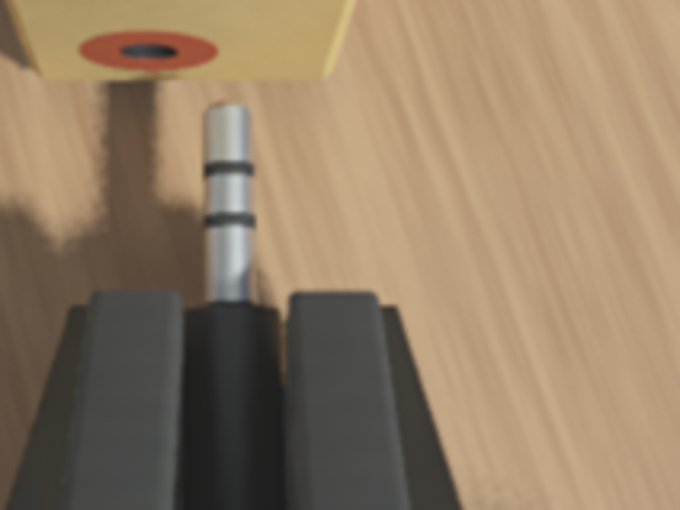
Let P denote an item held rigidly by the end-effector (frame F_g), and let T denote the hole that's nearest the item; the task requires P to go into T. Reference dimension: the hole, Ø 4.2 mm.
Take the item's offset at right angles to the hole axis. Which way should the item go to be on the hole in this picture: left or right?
left
